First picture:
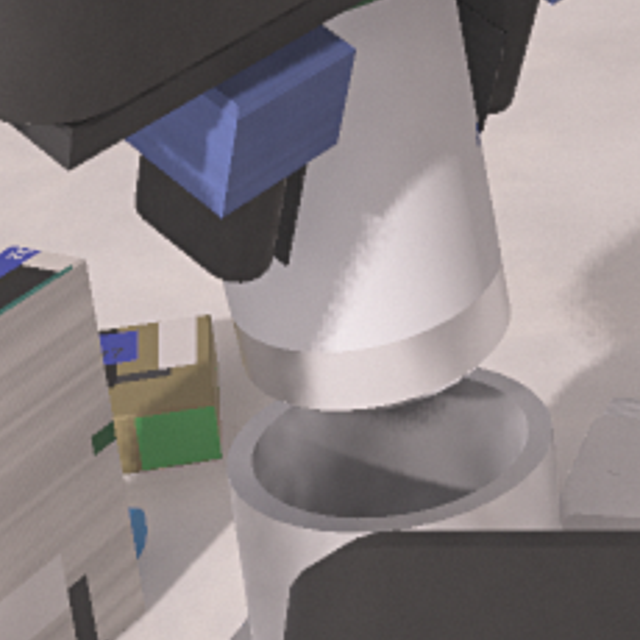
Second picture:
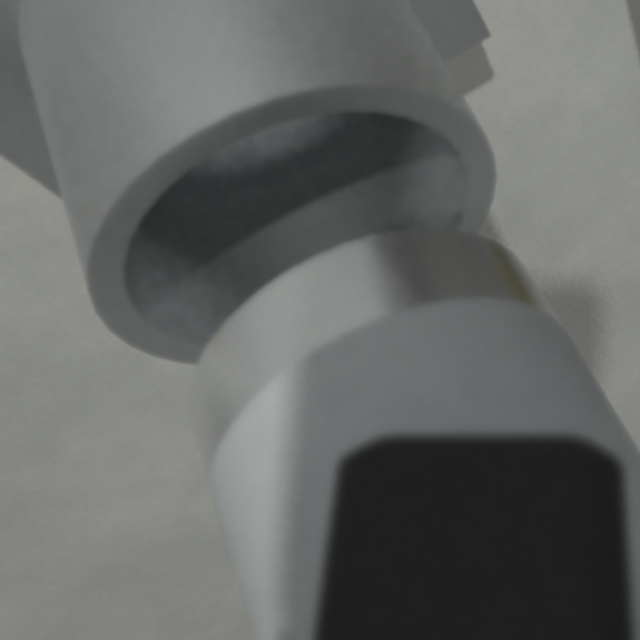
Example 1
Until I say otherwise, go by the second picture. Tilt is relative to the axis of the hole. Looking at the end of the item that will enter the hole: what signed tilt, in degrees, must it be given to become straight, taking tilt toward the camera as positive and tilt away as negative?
6.2°
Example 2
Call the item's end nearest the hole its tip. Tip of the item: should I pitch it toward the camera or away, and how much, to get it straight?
Toward, 6.2°
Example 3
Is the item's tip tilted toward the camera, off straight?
No.
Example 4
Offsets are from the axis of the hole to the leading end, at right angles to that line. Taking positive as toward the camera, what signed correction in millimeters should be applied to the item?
+1.6 mm
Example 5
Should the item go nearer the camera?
Yes
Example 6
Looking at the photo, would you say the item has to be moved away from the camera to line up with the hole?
No
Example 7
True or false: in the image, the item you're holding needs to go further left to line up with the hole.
True
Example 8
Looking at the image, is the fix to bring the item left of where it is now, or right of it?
The fix is to bring it left.
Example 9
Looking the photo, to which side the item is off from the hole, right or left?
Right
